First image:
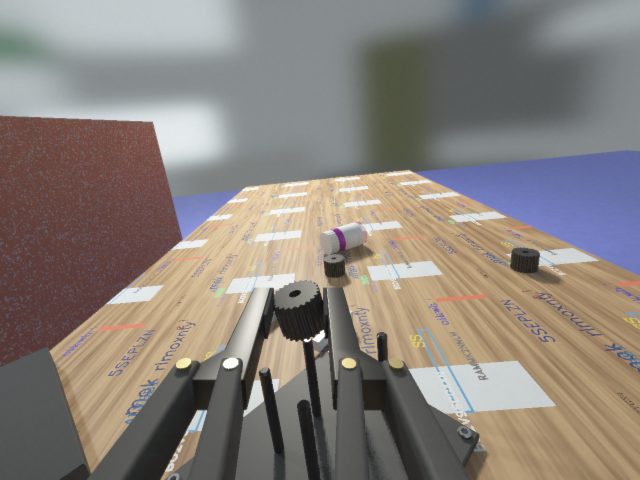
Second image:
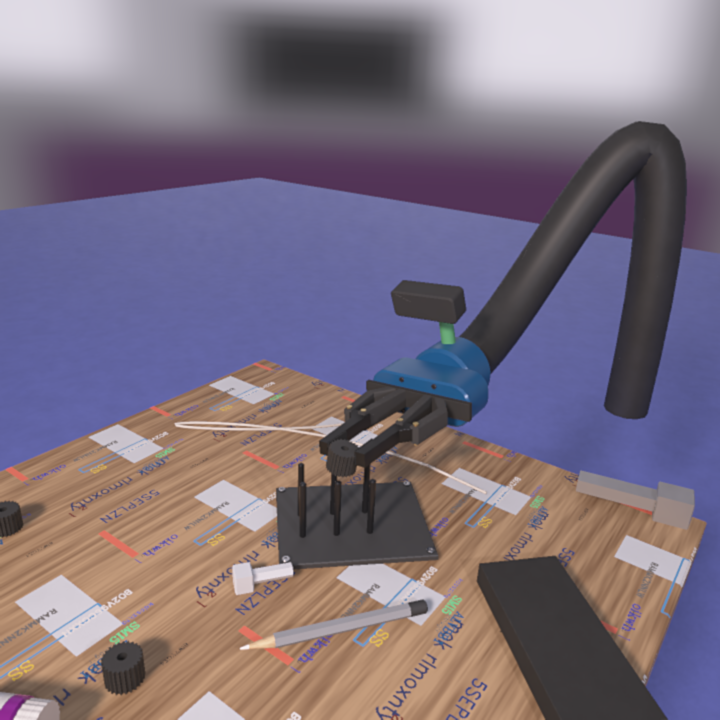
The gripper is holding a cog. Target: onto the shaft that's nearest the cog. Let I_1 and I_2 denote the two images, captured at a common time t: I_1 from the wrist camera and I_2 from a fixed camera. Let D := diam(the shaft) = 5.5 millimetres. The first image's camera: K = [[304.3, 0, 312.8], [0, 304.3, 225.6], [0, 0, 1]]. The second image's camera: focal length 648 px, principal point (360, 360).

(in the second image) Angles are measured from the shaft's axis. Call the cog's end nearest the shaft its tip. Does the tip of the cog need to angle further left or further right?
Further right
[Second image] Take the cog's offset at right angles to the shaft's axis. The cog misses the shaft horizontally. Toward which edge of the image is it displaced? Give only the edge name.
right
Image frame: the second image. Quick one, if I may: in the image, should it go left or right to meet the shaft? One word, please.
left
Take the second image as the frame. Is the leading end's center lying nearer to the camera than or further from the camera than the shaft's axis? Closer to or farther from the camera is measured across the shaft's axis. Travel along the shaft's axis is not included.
Further
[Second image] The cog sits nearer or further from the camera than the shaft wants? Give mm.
Further, 2.4 mm.
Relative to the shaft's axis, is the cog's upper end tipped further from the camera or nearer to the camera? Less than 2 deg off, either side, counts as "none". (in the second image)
Nearer
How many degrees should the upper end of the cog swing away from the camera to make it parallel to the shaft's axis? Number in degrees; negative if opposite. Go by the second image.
3
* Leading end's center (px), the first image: (304, 324)
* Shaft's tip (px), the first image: (307, 339)
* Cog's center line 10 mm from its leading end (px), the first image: (299, 308)
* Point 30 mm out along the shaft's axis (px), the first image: (300, 289)
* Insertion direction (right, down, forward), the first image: [0.11, 0.95, 0.30]
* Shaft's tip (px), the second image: (338, 481)
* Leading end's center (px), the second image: (340, 467)
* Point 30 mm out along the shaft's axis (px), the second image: (339, 449)
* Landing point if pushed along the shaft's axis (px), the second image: (340, 479)
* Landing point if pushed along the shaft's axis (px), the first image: (307, 342)
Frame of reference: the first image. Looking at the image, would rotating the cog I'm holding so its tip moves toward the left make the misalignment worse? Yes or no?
No
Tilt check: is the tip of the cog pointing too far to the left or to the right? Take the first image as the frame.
right
